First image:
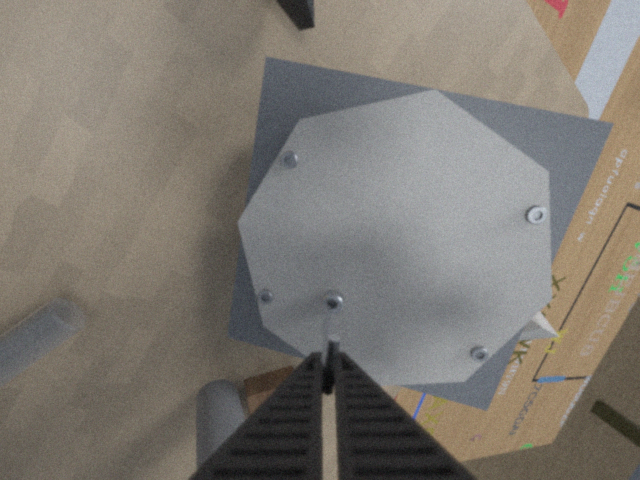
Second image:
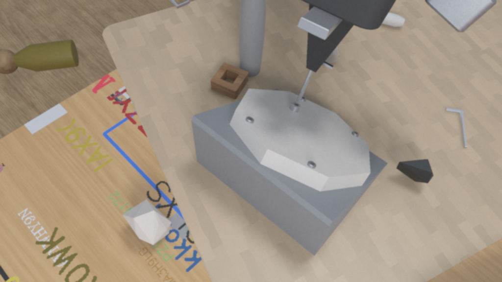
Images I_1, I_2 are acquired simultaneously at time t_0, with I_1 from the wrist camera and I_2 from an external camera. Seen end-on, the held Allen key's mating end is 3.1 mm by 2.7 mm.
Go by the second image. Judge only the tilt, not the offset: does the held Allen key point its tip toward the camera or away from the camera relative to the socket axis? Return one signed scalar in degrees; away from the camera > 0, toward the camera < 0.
8
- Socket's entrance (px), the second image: [296, 104]
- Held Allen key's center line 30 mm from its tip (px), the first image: [327, 364]
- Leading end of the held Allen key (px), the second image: [298, 101]

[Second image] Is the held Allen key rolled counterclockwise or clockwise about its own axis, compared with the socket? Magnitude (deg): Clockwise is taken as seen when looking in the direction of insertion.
Unclear from this view: somewhere between 18 degrees clockwise and 12 degrees counterclockwise. I'd look again from closer, or from another side.
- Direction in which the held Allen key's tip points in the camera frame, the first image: [0.01, -0.29, 0.96]
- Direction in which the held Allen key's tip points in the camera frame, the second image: [-0.29, 0.73, 0.61]
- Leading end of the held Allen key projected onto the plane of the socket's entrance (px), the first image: [327, 305]
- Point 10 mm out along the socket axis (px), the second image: [302, 93]
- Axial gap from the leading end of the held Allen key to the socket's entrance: 2 mm
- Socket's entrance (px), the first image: [332, 304]
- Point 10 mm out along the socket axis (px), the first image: [328, 318]

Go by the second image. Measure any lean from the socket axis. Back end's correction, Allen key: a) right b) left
a

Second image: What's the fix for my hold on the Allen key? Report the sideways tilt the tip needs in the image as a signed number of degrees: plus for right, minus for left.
-3°
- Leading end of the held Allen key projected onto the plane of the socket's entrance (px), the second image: [296, 103]

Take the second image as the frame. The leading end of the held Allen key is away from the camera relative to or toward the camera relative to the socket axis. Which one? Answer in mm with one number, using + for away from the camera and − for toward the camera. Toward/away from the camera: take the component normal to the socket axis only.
2

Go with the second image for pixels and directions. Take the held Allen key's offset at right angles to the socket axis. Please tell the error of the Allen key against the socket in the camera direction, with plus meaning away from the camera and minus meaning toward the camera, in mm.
+2 mm
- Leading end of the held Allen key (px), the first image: [326, 308]
